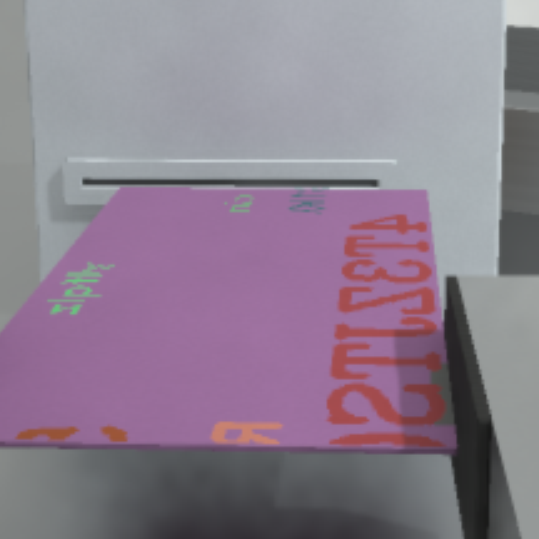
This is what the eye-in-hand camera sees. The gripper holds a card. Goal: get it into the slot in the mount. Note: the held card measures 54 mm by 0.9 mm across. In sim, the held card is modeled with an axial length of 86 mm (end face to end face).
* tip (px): (273, 190)
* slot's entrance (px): (230, 183)
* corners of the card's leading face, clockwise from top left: (128, 186), (419, 189), (419, 194), (128, 191)
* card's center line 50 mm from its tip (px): (233, 303)
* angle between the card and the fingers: 2°
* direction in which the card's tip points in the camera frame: [0.03, -0.21, 0.98]
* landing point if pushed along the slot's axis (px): (276, 176)
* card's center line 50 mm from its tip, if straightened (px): (245, 303)

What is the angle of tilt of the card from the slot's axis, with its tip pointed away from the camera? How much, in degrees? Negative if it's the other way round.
-1

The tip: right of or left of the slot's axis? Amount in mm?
right, 7.7 mm

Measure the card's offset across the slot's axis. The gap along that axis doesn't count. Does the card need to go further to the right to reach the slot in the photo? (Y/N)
N

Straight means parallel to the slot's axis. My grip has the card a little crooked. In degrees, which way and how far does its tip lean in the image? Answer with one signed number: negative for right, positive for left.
-2°

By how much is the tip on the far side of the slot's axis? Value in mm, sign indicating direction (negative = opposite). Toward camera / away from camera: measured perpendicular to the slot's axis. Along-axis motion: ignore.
-3.9
